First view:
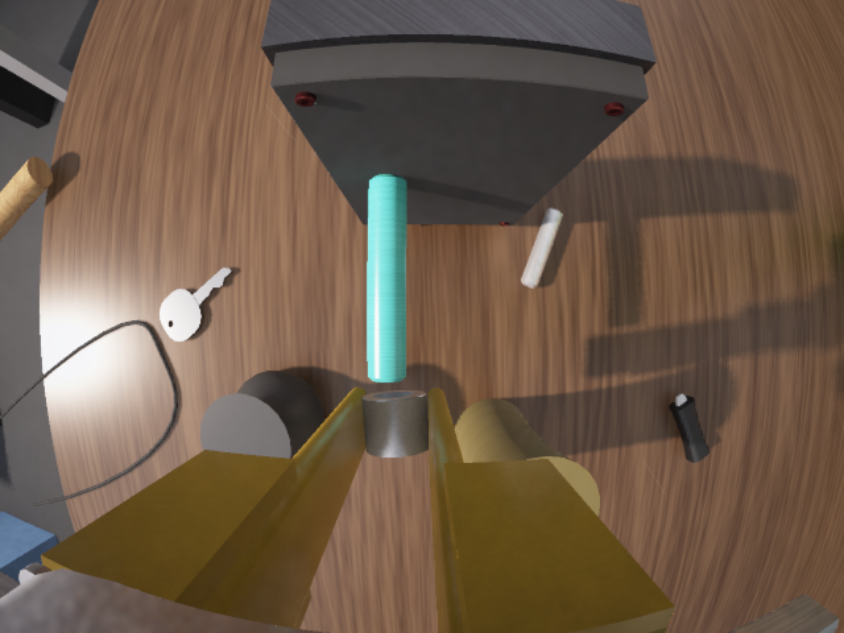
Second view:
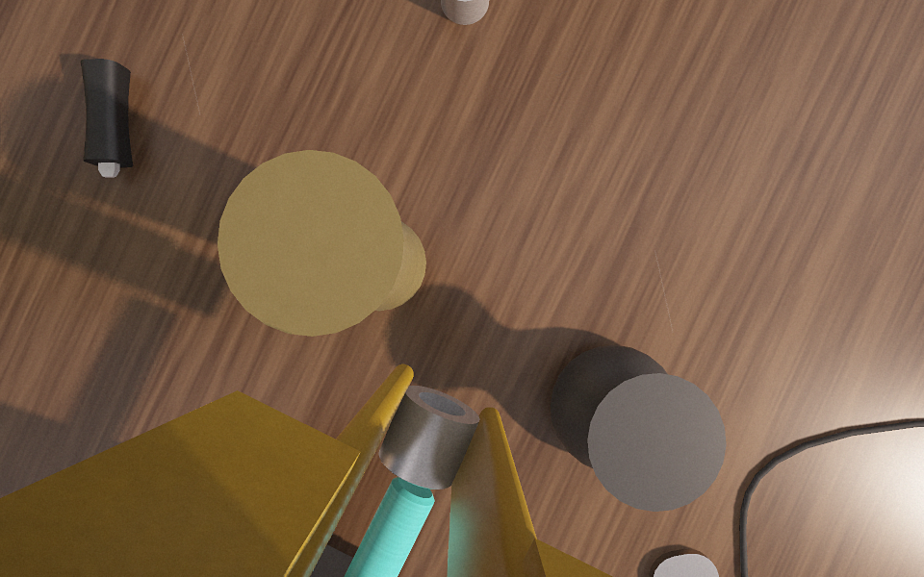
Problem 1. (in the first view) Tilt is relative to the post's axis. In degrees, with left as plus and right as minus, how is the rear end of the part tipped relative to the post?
-4°
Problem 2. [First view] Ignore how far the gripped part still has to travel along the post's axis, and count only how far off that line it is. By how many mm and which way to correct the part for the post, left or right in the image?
2.0 mm left
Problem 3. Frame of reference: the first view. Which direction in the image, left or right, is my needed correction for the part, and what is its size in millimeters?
Left, 2.0 mm
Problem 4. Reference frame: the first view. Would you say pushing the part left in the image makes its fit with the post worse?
No
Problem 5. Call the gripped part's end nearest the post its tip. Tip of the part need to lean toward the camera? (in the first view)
Yes
